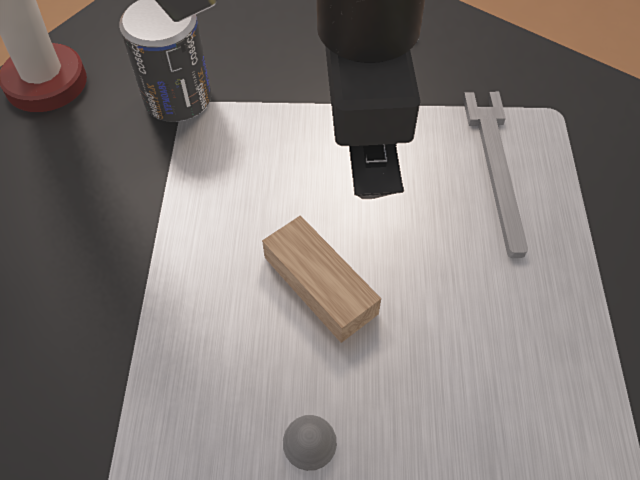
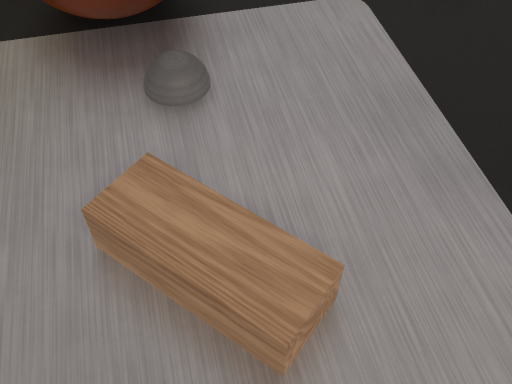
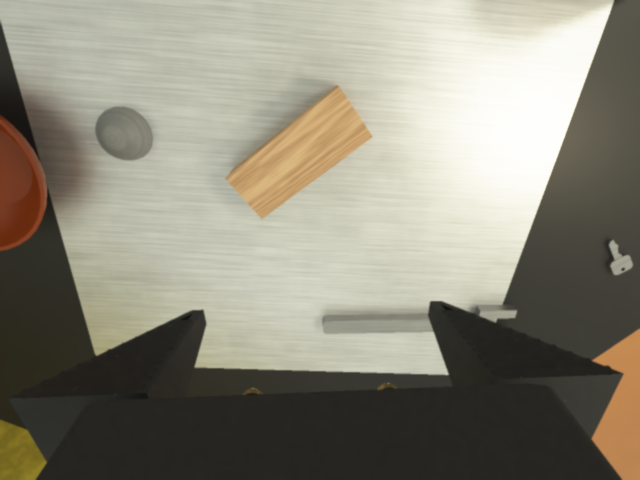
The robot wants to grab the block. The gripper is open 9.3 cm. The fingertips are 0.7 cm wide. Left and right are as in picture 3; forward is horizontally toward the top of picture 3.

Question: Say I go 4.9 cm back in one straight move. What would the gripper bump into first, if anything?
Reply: Nothing
